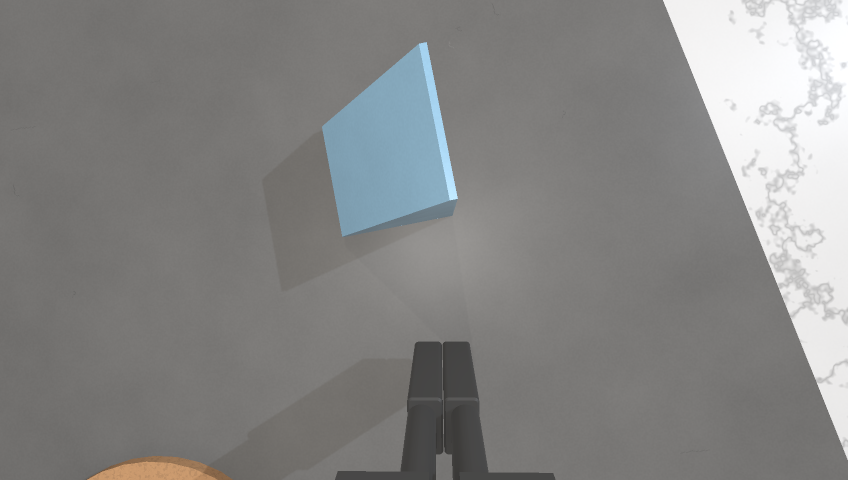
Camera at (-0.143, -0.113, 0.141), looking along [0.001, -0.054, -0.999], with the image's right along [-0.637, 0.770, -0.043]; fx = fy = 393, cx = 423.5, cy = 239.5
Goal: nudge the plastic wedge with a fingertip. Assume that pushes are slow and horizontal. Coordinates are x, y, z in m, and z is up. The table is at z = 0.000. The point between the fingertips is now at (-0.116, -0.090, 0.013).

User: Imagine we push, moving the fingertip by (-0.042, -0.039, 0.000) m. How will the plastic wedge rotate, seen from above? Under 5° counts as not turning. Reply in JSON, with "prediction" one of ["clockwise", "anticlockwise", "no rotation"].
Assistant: {"prediction": "anticlockwise"}

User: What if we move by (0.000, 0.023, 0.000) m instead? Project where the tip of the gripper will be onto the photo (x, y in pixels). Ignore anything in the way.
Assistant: (498, 411)

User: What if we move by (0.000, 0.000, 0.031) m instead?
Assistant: (443, 398)
